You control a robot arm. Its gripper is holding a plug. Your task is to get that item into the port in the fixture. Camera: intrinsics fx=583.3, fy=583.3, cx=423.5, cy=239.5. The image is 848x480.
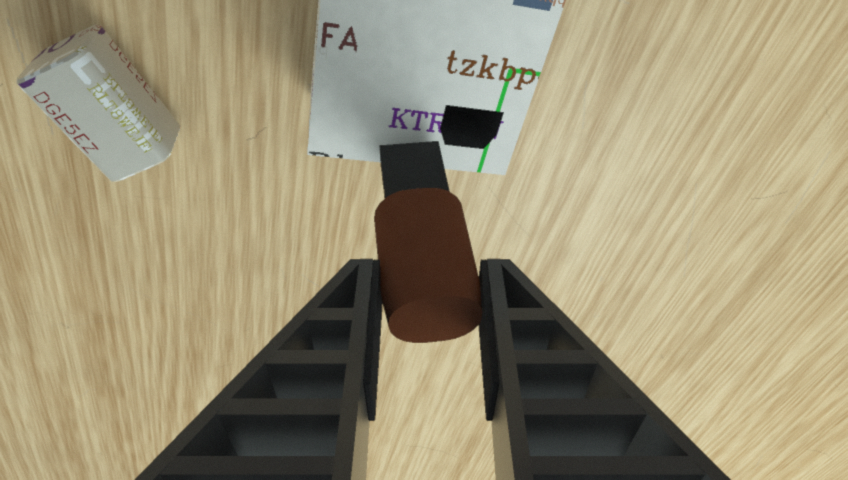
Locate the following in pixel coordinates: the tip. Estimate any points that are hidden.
(409, 159)
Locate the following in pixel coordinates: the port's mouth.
(469, 128)
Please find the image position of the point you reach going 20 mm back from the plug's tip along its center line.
(420, 225)
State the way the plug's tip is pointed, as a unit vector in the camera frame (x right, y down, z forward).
[-0.12, -0.74, 0.66]
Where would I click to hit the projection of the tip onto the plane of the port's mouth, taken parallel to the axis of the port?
(407, 152)
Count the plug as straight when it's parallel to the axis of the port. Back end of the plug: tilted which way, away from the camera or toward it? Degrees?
Away from the camera, 7°
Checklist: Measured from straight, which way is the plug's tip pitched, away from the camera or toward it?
The tip is pitched 7° toward the camera.
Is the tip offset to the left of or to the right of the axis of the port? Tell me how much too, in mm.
14.6 mm left
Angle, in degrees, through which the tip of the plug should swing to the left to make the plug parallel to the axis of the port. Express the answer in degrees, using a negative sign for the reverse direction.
1
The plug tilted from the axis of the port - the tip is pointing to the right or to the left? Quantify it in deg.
1 degree right
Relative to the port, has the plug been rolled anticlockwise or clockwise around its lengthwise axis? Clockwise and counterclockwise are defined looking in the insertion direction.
Anticlockwise
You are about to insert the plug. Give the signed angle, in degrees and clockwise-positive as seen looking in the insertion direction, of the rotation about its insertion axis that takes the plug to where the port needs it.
+12°
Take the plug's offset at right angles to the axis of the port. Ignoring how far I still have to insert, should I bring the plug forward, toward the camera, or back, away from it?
I should bring it forward.
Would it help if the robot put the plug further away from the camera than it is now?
No
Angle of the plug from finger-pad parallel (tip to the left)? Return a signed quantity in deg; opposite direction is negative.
7
